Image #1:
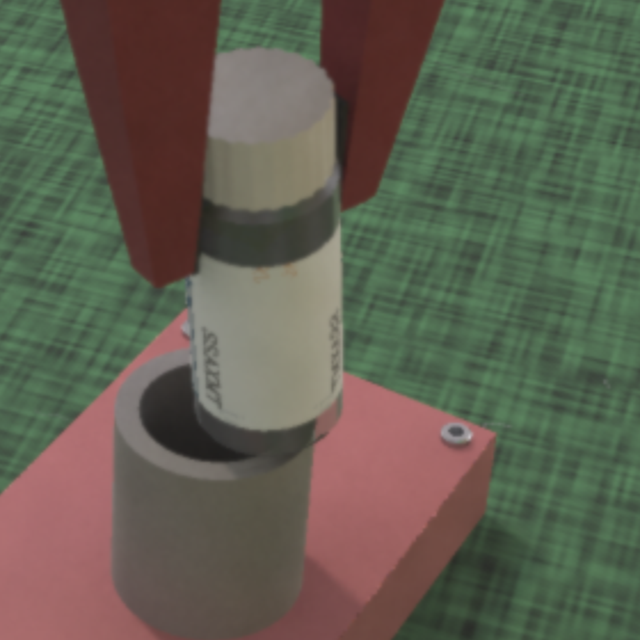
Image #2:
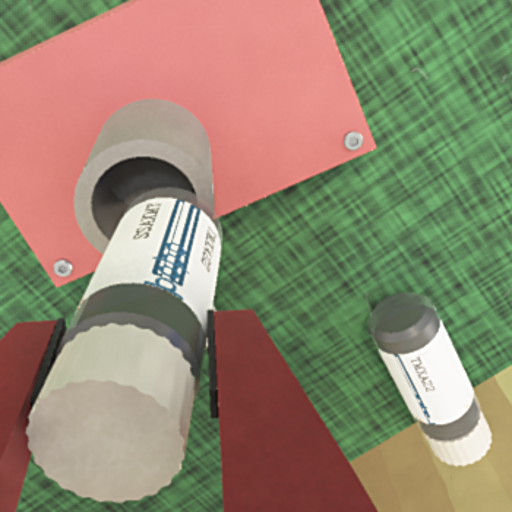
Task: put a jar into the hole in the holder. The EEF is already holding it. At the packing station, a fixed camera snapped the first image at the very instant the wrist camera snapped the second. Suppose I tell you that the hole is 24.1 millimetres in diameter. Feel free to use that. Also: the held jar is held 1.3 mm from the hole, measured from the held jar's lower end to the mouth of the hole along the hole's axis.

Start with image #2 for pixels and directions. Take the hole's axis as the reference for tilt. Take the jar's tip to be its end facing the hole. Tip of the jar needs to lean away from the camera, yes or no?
Yes
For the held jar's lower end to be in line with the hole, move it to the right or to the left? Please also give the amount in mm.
left, 7.0 mm
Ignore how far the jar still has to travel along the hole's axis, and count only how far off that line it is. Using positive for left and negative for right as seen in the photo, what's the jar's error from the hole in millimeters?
-7.0 mm
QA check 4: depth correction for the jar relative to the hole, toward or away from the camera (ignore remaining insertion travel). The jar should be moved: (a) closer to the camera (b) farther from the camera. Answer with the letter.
a
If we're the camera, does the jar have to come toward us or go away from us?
toward us
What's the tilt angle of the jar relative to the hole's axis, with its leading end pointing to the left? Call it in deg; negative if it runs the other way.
-6.4
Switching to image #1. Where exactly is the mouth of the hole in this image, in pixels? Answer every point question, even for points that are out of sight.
[215, 410]
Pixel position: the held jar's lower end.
[269, 410]
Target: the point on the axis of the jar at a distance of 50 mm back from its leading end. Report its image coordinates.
[258, 163]
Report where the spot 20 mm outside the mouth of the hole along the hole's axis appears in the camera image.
[220, 310]
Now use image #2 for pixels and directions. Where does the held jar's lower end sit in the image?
[172, 229]
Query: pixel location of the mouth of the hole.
[144, 206]
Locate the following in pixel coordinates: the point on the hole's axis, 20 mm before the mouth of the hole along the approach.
[137, 248]
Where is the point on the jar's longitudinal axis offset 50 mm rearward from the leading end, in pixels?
[125, 380]
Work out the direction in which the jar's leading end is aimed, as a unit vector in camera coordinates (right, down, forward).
[0.06, -0.36, 0.93]
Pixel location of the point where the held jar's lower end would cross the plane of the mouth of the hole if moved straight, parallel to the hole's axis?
[173, 227]
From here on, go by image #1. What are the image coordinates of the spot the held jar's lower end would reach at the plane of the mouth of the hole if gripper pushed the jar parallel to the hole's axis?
[268, 416]
